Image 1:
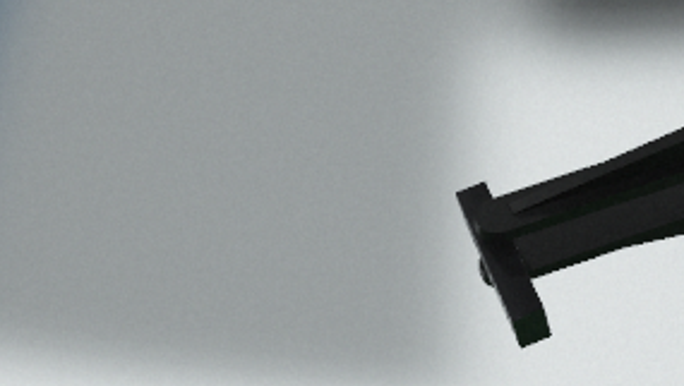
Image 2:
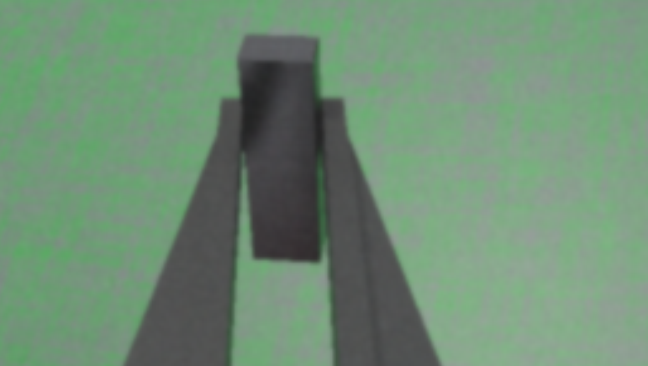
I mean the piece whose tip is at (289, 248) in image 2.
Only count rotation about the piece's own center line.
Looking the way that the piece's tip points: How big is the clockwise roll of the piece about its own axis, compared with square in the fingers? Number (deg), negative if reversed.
8.6
